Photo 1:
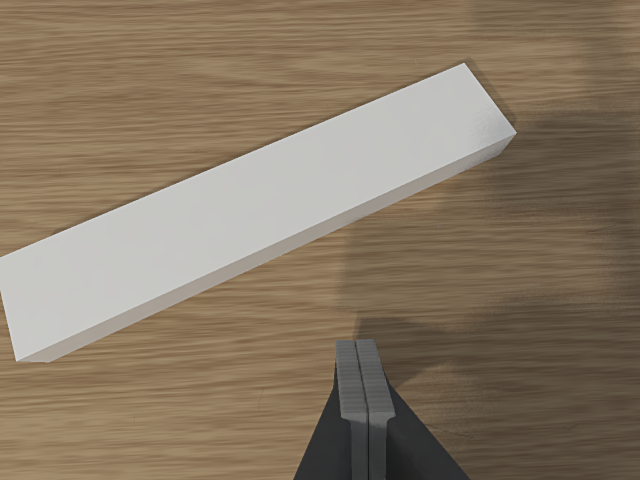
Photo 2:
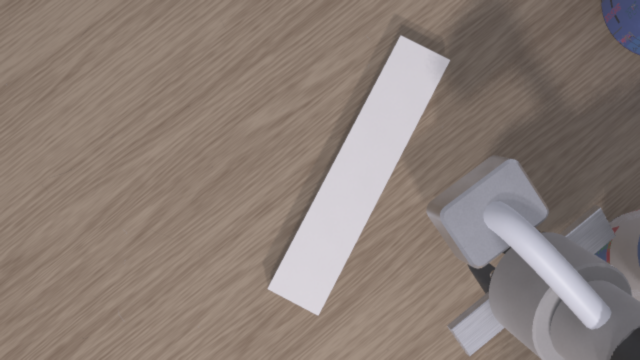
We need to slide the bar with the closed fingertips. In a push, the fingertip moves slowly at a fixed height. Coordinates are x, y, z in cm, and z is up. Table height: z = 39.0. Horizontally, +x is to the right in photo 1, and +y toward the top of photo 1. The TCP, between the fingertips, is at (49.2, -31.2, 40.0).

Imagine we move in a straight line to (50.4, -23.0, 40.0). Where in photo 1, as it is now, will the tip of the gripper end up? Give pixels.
(378, 149)

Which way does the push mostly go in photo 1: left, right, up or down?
up

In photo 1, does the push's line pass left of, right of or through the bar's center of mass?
Right of it

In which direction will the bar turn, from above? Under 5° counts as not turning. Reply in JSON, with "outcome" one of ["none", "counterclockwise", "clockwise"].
{"outcome": "counterclockwise"}
